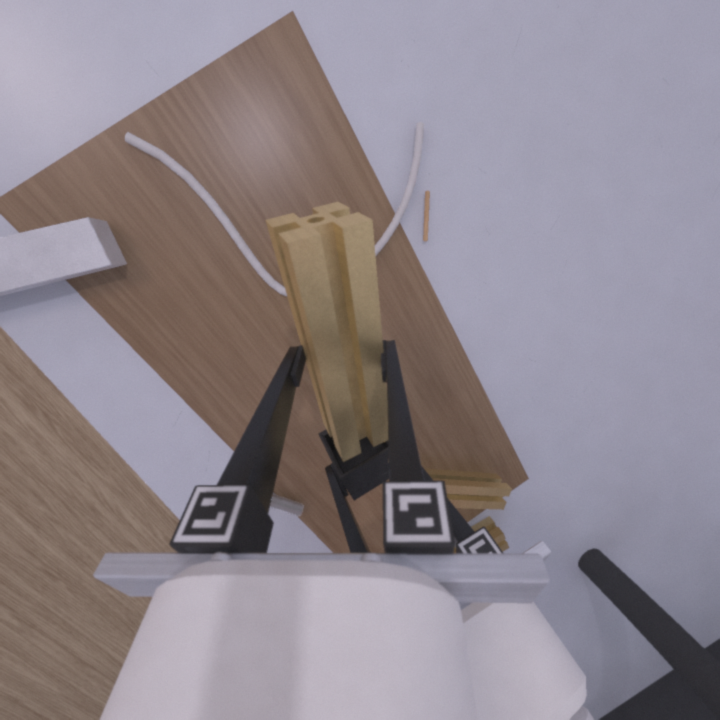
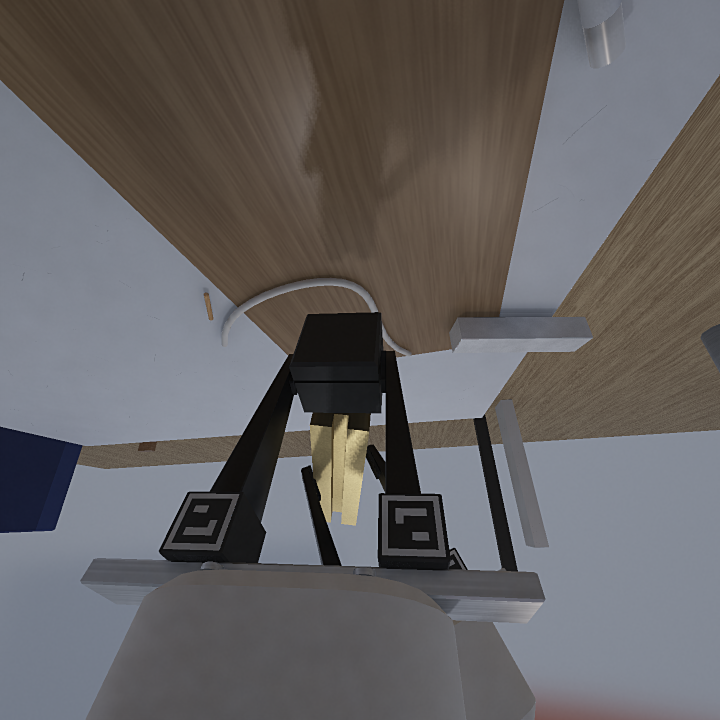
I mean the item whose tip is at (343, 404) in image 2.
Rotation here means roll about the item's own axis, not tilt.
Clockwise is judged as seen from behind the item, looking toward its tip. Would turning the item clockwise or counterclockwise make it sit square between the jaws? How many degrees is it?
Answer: 28° clockwise

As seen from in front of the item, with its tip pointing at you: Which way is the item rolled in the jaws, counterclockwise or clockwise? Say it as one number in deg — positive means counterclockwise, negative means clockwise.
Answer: -28
